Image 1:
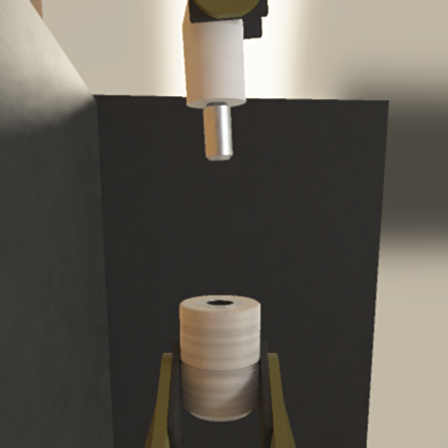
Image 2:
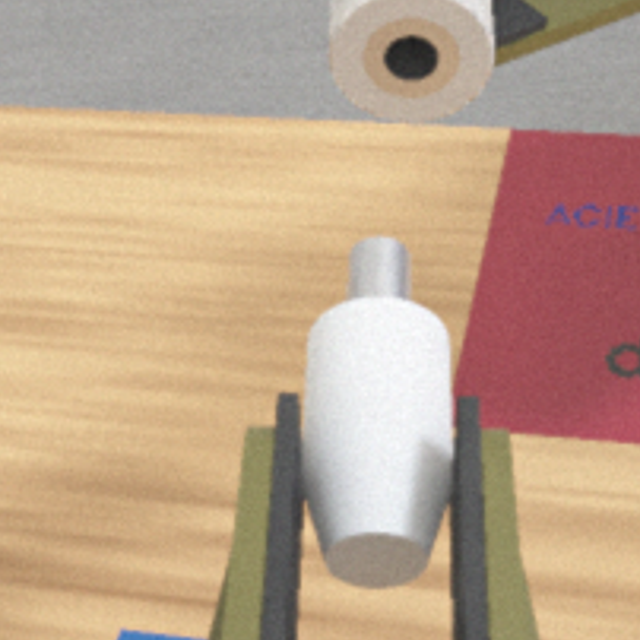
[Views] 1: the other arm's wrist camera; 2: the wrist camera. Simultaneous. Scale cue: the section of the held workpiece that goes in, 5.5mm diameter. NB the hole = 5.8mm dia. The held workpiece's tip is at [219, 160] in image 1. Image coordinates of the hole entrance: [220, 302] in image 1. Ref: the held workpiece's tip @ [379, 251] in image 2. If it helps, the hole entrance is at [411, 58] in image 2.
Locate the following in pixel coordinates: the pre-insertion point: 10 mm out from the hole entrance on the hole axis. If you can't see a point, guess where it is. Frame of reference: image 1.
[220, 256]
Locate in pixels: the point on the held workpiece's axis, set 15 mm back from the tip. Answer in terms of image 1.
[215, 82]
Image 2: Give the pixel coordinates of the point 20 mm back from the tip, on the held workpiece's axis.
[377, 429]
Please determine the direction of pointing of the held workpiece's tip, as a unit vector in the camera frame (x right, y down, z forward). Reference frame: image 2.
[0.00, -0.72, 0.69]
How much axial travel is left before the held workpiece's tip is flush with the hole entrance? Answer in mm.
29.5 mm
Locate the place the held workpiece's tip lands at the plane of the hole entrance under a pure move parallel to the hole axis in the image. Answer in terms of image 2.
[382, 59]
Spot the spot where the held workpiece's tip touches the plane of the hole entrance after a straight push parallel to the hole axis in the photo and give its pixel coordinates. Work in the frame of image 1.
[219, 300]
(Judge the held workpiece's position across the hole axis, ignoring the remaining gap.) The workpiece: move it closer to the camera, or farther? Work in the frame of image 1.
Closer
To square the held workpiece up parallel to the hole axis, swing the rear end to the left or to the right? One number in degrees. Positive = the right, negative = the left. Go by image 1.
3
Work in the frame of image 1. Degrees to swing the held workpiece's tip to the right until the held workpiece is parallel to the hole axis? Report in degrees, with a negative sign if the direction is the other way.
-3
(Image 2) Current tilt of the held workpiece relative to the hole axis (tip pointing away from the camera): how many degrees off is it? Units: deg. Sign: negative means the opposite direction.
-3
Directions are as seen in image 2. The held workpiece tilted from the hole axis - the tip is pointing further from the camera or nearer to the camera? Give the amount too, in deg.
Nearer, 3°
